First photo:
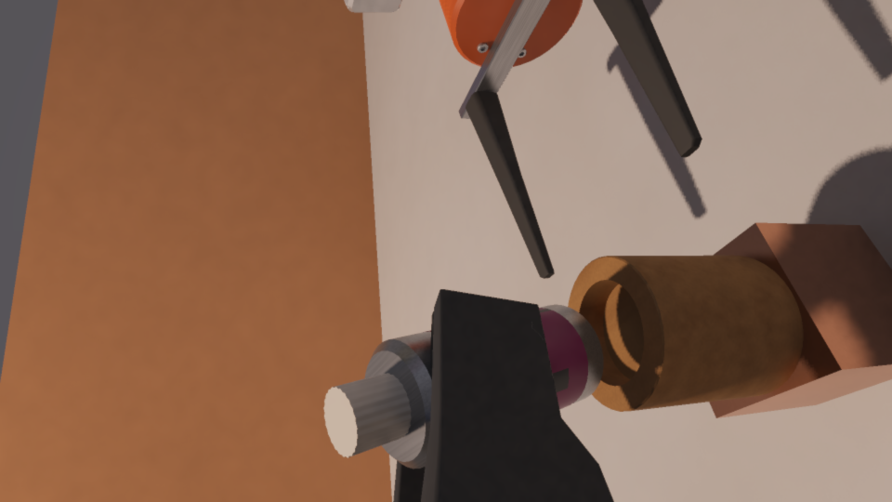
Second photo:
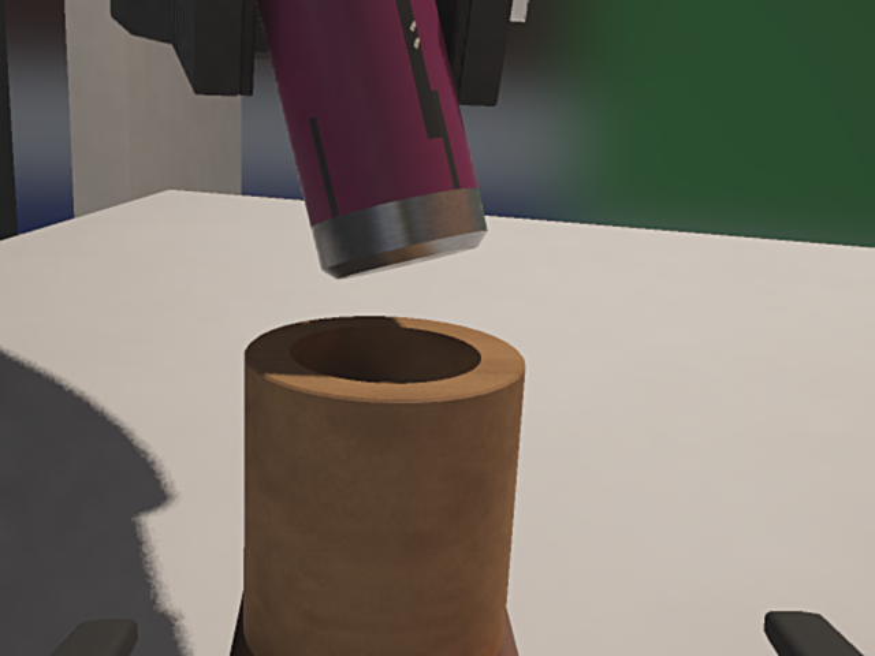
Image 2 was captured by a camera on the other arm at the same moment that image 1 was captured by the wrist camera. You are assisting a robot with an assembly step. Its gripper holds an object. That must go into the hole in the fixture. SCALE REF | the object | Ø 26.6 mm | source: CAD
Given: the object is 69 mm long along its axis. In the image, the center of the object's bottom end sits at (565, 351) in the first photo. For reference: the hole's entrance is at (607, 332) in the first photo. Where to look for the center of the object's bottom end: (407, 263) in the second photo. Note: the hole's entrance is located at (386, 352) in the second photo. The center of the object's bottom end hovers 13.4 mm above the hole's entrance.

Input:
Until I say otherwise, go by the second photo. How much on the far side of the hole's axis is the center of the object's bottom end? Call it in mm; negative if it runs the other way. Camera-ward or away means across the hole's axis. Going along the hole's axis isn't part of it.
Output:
3.8
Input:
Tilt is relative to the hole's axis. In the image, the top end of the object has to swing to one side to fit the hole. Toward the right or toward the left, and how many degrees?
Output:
Toward the right, 15.8°
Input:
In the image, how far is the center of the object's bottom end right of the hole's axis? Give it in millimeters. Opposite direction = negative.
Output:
2.8
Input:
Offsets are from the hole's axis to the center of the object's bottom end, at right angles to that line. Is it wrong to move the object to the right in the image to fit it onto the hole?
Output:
Yes
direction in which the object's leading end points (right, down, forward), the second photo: [0.23, 0.97, 0.04]
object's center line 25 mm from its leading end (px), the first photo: (502, 371)
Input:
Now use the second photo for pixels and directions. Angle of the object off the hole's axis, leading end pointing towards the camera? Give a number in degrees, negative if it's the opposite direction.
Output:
14.2
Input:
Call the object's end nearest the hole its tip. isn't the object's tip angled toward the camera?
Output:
yes
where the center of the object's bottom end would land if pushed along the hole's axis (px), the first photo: (606, 348)
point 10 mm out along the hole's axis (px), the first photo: (577, 333)
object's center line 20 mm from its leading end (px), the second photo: (377, 137)
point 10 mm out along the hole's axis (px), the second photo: (388, 289)
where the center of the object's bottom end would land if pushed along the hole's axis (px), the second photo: (403, 345)
